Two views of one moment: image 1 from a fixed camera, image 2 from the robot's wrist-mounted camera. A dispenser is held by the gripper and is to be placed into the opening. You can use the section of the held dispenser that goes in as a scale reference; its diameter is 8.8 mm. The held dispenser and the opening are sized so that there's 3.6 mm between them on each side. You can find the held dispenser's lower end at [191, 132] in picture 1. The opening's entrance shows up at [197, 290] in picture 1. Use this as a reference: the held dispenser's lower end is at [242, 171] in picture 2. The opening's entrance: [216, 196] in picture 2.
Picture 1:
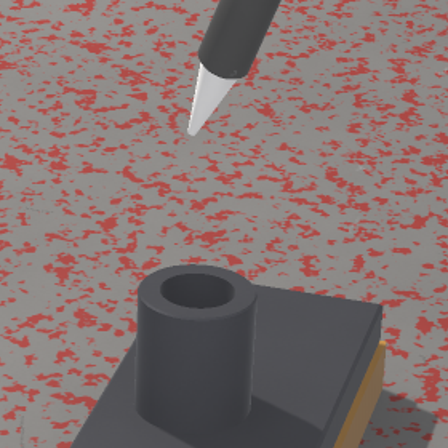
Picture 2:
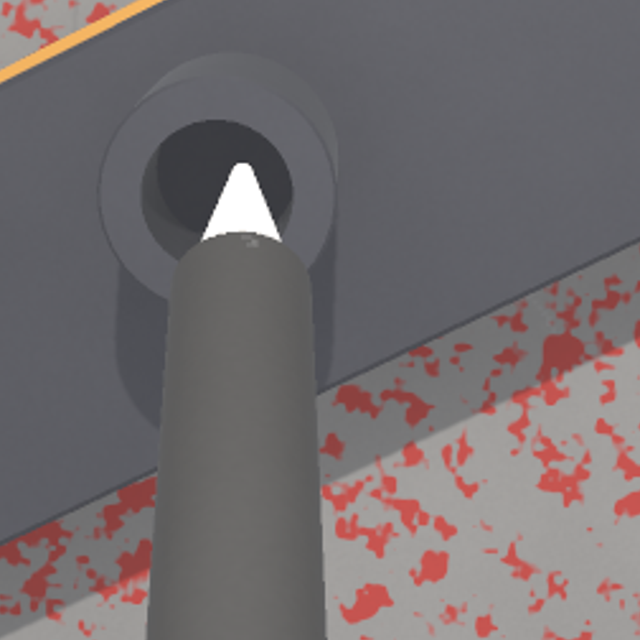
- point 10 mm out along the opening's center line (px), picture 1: [199, 248]
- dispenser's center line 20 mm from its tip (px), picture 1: [224, 57]
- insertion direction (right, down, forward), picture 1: [-0.04, 0.85, 0.52]
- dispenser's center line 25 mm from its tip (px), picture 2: [240, 333]
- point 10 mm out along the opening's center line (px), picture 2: [210, 211]
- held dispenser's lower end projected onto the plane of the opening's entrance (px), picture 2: [258, 126]
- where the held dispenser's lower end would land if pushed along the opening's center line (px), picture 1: [185, 272]

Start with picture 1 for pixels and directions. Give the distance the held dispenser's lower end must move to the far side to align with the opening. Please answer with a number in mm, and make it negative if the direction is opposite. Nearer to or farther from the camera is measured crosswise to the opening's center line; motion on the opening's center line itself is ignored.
-8

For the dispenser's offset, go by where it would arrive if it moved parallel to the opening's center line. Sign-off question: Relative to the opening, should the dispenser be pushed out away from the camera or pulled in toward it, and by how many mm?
In toward the camera, 8 mm

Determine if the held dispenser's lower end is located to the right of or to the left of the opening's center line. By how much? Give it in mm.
3 mm left

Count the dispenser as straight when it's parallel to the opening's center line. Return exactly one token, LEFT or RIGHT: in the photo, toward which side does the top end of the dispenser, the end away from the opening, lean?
RIGHT

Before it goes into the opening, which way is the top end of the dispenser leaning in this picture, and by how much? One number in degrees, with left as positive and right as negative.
-18°

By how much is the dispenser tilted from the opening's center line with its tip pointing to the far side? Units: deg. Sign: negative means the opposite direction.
+12
